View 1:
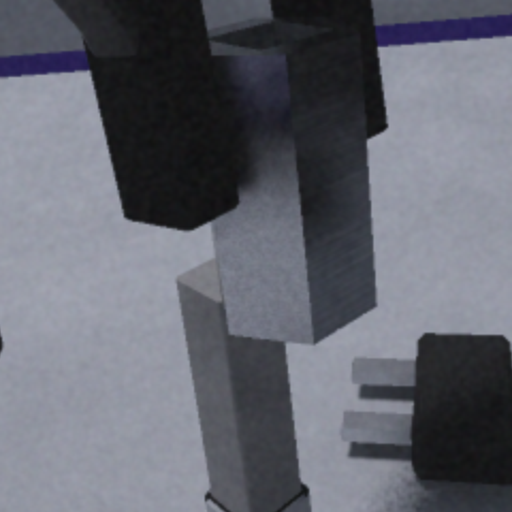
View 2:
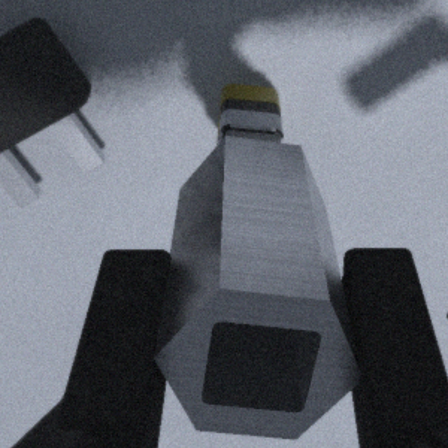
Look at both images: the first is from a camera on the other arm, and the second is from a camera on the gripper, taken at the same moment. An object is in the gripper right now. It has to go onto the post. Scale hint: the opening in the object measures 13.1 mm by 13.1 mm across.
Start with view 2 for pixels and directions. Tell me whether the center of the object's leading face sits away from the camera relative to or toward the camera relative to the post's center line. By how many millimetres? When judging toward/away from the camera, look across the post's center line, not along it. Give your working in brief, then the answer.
View 2: leading end at (253, 196), post at (253, 269)
View 1: leading end at (295, 299), post at (226, 274)
Let g be the gap along the axis, d the offset away from view 2's camera, and s the offset to the right in view 2
s ≈ 0.5 mm
In view 2 it looks -12.5 mm out along the axis: 0.58 g + 0.81 d = -12.5
In view 1 it looks -5.5 mm out along the axis: 0.87 g + 0.35 d - 0.33 s = -5.5
Solving: g = 0.1 mm, d = -15.5 mm
=> Toward, 15.5 mm

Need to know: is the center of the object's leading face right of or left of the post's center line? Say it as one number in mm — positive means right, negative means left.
0.5

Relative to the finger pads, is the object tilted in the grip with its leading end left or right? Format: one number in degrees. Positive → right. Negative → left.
-1

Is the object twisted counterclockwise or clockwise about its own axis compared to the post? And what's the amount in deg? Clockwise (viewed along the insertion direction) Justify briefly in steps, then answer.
Across its leading end, its midline runs from (184, 188) to (321, 205)
Matched to the post, that would run from (184, 190) to (321, 203)
So it's rolled about 2° clockwise
=> Clockwise, 2°

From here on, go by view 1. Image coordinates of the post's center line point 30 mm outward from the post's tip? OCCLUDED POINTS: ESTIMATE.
(202, 104)

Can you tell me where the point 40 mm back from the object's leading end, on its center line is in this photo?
(269, 48)

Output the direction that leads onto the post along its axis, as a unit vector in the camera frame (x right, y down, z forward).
[0.09, 0.93, 0.35]

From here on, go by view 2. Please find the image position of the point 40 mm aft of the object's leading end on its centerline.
(259, 357)

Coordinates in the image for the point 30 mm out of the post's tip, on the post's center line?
(256, 390)

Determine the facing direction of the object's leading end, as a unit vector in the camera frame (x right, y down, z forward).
[-0.03, -0.42, 0.91]

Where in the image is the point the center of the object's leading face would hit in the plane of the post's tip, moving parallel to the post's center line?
(253, 196)

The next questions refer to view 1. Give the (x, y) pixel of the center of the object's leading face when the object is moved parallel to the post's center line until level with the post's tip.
(296, 300)
